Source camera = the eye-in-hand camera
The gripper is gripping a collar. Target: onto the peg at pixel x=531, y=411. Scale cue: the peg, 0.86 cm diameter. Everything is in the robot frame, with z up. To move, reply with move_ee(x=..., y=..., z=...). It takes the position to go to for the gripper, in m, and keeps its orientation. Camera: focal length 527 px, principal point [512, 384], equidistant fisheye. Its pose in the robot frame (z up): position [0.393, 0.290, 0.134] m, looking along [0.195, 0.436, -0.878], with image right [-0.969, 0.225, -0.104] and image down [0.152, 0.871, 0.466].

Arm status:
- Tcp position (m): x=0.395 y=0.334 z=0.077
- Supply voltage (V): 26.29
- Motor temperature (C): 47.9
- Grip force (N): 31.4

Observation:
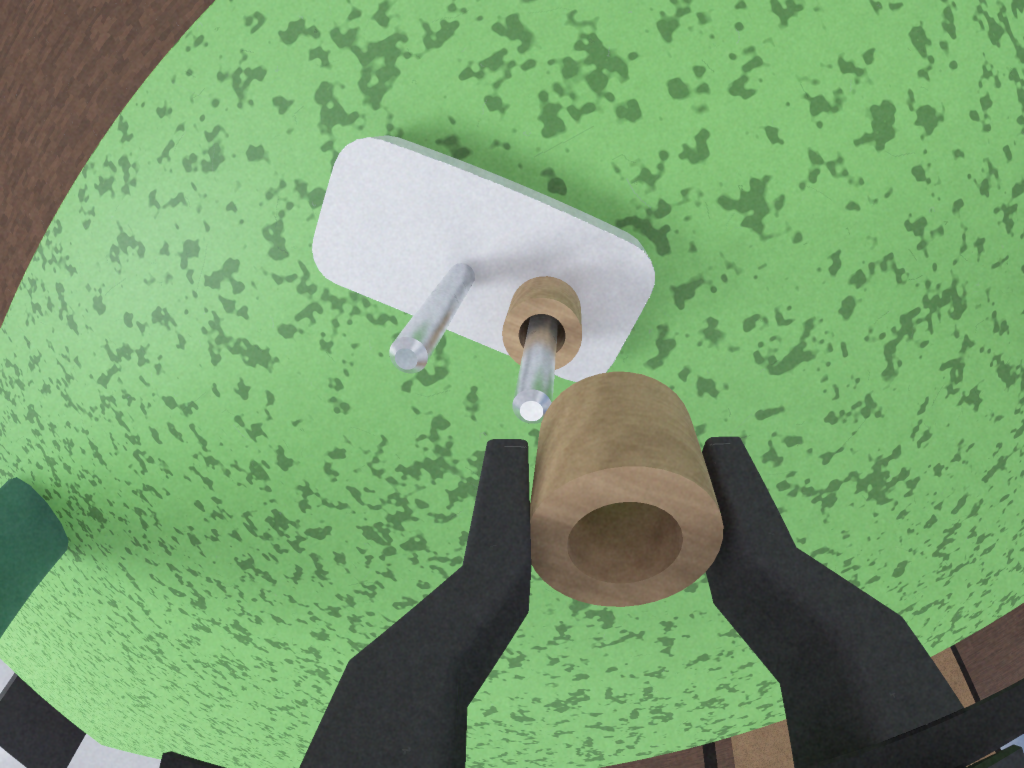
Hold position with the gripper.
move_ee(x=0.395, y=0.334, z=0.077)
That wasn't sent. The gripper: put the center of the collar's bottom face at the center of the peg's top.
move_ee(x=0.412, y=0.345, z=0.046)
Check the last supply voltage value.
26.29 V
